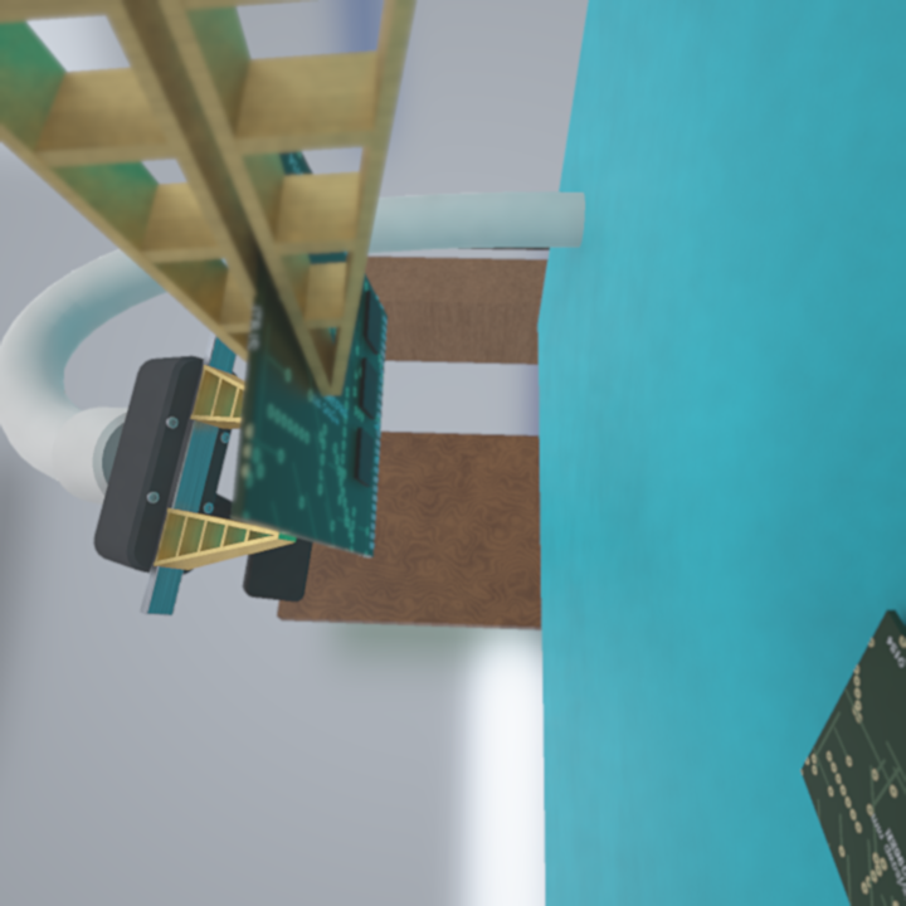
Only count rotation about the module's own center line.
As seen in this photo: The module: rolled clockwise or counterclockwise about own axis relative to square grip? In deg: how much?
clockwise, 5°

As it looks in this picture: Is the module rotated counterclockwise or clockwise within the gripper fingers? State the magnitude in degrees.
clockwise, 5°

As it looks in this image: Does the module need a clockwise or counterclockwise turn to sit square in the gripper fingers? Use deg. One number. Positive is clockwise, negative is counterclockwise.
-5

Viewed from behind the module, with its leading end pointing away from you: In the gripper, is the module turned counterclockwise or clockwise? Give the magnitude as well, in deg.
clockwise, 5°
